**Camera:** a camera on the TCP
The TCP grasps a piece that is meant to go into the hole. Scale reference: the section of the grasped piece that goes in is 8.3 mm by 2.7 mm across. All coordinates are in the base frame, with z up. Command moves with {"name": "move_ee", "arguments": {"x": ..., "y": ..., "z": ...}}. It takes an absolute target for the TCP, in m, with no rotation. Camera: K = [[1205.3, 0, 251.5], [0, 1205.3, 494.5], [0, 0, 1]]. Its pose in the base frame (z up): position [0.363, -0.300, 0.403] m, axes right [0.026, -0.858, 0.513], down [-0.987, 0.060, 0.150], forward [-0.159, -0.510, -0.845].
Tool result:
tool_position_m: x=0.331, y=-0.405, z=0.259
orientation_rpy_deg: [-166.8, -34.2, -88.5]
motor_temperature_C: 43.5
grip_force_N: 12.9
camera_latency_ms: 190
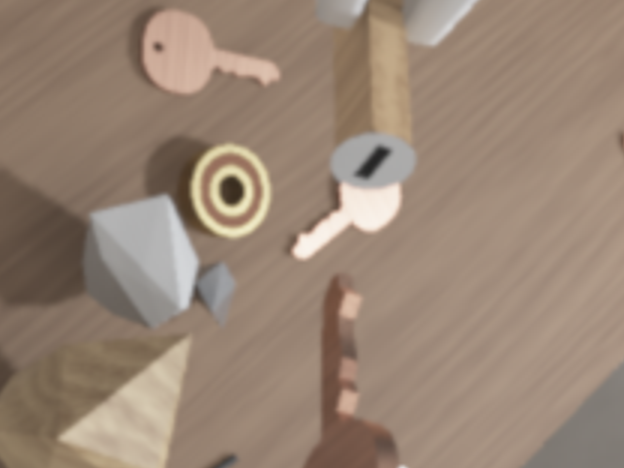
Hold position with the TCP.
{"name": "move_ee", "arguments": {"x": 0.331, "y": -0.405, "z": 0.259}}
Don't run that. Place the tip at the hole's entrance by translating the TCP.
{"name": "move_ee", "arguments": {"x": 0.350, "y": -0.414, "z": 0.254}}
